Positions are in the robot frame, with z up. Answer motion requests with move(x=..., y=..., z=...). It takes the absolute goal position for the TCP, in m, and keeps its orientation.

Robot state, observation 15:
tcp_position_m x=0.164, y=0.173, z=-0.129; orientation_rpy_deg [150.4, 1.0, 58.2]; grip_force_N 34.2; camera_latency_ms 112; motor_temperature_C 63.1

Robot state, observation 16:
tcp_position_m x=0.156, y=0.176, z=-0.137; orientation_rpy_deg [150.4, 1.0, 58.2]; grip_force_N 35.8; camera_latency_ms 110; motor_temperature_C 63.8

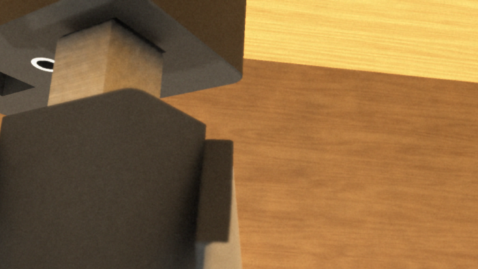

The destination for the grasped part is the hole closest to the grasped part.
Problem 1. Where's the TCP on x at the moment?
0.156
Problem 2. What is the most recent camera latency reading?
110 ms
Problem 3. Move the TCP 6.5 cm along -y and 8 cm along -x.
move(x=0.076, y=0.111, z=-0.137)
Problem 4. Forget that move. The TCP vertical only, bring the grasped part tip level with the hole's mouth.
move(x=0.156, y=0.176, z=-0.139)
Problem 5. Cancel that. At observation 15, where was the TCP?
x=0.164, y=0.173, z=-0.129
